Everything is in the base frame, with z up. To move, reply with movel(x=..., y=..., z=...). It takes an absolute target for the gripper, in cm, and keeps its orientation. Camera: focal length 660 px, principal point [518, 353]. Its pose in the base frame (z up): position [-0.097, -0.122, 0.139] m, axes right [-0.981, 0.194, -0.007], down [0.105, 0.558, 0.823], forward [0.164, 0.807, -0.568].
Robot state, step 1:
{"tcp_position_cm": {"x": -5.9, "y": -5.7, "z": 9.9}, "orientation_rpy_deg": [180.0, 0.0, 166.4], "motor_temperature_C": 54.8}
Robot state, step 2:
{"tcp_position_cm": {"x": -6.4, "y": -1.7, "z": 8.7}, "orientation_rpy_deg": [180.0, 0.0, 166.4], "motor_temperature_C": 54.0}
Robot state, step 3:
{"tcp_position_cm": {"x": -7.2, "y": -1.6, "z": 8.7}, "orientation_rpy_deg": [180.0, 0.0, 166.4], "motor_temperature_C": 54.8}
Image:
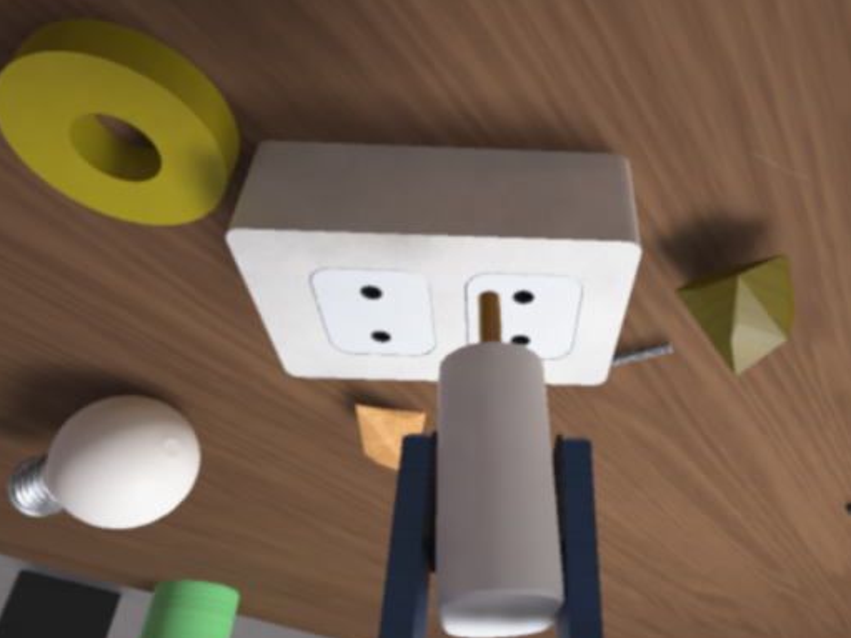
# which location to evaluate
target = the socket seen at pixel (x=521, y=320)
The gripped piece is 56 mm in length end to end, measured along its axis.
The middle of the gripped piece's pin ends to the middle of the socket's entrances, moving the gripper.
movel(x=-7.2, y=1.8, z=6.0)
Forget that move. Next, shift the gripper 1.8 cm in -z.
movel(x=-7.2, y=-1.6, z=6.9)
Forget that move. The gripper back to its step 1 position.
movel(x=-5.9, y=-5.7, z=9.9)
